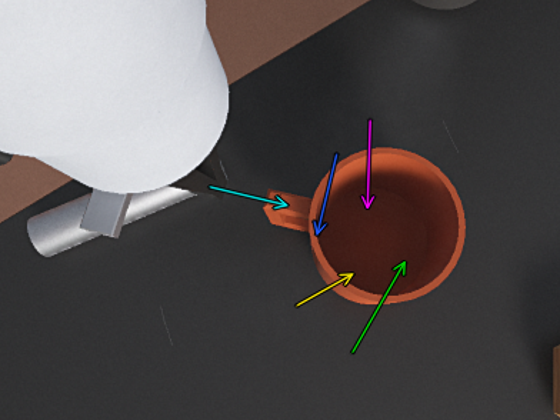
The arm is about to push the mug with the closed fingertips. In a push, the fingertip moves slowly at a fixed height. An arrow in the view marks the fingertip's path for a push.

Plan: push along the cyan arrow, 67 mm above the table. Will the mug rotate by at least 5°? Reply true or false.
false
